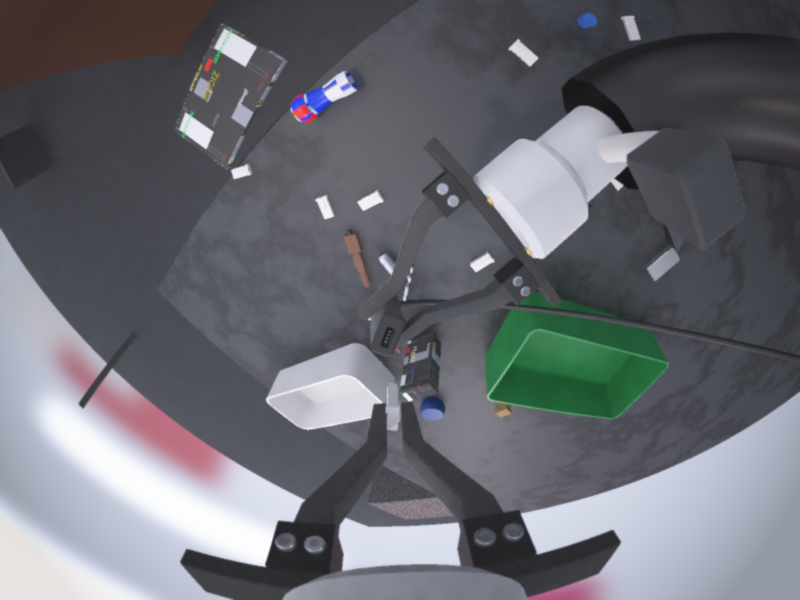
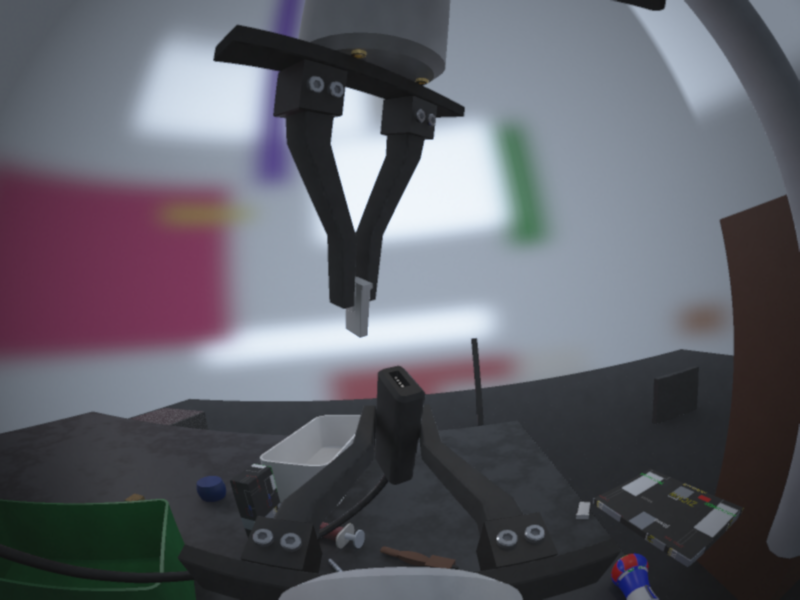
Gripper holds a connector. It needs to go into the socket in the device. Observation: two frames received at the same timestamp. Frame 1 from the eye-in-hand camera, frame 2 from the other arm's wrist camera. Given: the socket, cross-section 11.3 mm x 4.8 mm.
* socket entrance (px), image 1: (387, 337)
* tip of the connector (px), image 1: (391, 392)
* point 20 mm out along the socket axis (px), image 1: (389, 353)
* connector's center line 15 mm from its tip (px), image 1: (392, 408)
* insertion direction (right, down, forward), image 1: [-0.08, -0.23, 0.97]
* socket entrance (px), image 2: (399, 378)
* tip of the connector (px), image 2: (356, 332)
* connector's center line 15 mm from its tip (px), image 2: (357, 300)
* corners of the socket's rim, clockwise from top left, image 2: (388, 372), (398, 370), (411, 385), (400, 388)
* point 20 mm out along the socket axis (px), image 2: (402, 336)
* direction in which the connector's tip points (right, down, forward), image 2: [-0.08, 0.93, 0.34]
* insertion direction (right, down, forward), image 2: [-0.07, 0.92, 0.38]
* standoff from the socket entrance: 11 mm
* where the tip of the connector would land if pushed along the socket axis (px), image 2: (356, 354)
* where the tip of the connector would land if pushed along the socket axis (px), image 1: (390, 381)
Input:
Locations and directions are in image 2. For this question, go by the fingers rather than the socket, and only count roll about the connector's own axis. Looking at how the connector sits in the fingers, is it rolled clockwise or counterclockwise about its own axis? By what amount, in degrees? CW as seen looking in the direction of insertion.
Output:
6° clockwise
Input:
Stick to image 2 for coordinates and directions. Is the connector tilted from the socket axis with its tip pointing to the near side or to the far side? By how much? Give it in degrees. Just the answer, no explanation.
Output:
2° to the near side
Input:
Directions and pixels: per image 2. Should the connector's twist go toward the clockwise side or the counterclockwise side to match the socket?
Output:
clockwise
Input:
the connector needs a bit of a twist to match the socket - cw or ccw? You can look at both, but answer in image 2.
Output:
cw
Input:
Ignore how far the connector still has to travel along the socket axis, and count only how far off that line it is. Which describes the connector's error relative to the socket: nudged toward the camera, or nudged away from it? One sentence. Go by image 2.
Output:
It's nudged away from the camera.
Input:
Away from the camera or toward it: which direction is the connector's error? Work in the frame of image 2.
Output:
Away from the camera.
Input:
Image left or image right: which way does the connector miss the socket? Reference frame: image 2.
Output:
Image left
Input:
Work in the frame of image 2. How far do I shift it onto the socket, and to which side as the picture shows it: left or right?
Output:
19 mm to the right
